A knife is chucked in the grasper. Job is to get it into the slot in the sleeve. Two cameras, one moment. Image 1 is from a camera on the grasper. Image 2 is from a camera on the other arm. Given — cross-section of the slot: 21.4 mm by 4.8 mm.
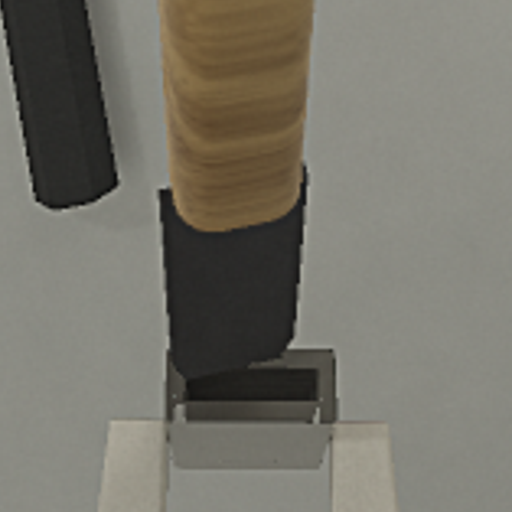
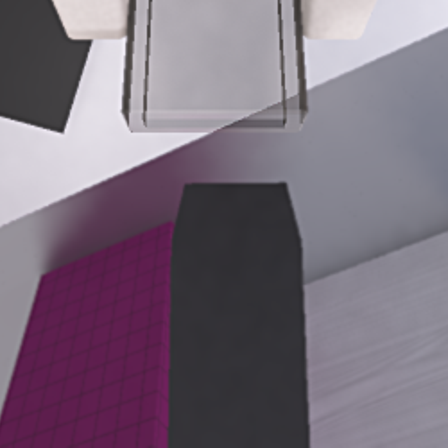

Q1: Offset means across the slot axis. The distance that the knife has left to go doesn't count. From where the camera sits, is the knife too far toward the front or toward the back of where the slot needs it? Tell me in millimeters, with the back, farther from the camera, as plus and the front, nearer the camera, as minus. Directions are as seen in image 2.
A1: +0.8 mm
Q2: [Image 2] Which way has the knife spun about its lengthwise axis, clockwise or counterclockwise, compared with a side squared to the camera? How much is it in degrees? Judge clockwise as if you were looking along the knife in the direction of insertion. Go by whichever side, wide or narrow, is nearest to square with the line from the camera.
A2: 11 degrees counterclockwise
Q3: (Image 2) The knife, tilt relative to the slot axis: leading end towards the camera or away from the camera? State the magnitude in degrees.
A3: 10 degrees towards
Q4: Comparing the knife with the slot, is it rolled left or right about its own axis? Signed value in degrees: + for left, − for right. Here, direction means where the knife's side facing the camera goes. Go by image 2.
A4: 13
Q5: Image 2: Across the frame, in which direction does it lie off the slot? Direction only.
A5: right
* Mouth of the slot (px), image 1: (250, 384)
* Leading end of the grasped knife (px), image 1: (232, 365)
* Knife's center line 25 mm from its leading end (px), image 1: (232, 290)
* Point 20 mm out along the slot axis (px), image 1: (253, 352)
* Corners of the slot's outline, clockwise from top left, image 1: (184, 366), (317, 368), (318, 401), (183, 400)
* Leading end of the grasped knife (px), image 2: (235, 182)
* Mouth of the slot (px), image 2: (214, 123)
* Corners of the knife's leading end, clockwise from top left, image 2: (184, 183), (285, 182), (286, 182), (186, 183)
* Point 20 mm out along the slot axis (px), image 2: (214, 266)
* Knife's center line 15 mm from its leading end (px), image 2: (236, 294)
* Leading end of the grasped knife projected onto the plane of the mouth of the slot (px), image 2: (234, 125)
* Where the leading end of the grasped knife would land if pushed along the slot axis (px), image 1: (232, 378)
